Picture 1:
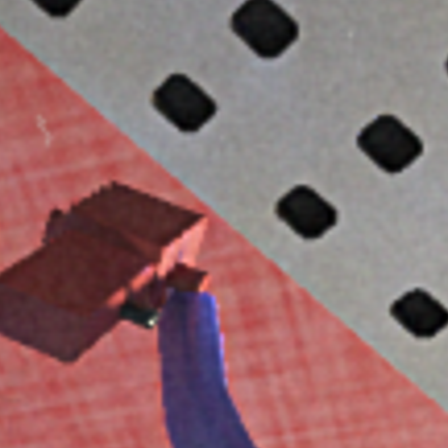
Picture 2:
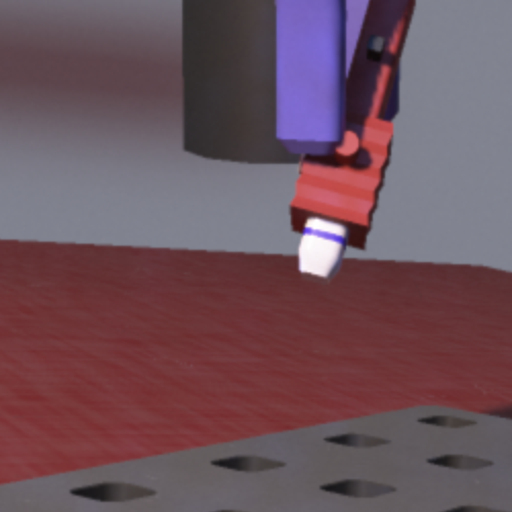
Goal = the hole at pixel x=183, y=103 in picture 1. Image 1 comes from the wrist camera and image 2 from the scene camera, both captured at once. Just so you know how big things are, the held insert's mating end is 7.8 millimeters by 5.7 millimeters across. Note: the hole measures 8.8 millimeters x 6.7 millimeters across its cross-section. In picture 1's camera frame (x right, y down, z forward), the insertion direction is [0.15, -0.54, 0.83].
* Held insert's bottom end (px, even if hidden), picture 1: x=165, y=222
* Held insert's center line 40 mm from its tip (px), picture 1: x=40, y=313
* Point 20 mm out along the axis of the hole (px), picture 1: x=174, y=164
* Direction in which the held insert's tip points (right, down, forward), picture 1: [0.41, -0.30, 0.86]
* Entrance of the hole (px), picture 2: x=357, y=440
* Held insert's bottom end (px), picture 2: x=314, y=278
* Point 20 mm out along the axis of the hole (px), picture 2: x=371, y=294
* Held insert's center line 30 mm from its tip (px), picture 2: x=372, y=72
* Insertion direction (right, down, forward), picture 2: [-0.10, 0.99, 0.12]
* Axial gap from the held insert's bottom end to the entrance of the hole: 21.5 mm
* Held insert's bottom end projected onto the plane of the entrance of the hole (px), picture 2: x=299, y=435
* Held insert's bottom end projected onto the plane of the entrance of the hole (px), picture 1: x=175, y=152

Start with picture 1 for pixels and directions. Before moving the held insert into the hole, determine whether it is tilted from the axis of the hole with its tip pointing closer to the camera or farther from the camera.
Farther

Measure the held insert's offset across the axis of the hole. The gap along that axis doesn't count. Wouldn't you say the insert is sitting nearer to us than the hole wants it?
No

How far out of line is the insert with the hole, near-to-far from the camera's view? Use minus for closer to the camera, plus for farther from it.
+7.8 mm

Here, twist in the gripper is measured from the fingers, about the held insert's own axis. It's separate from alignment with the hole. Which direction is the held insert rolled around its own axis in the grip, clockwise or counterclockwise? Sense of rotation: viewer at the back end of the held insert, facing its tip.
Counterclockwise

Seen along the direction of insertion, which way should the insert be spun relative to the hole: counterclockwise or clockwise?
It should be spun clockwise.

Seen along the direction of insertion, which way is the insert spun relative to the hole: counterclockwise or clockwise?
It's spun counterclockwise.

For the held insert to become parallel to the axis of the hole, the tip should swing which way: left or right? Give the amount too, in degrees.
Left, 17 degrees

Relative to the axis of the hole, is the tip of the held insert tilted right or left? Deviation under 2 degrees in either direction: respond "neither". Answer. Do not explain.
Right

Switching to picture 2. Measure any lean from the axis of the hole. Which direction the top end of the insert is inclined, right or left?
It is inclined to the right.
